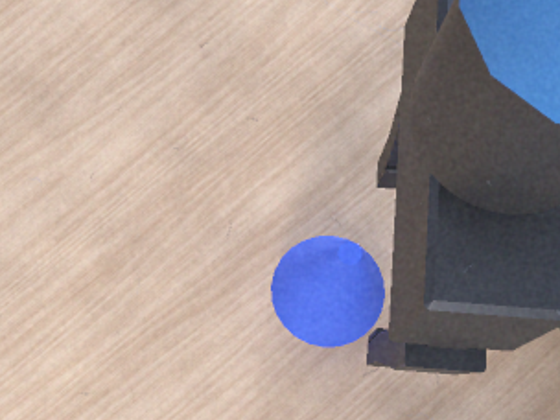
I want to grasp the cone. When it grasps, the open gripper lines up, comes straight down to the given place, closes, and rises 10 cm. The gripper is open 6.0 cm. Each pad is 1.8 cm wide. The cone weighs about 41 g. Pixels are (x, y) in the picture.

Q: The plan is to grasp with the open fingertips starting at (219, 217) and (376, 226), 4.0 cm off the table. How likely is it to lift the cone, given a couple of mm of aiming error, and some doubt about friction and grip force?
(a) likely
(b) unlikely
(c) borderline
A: b
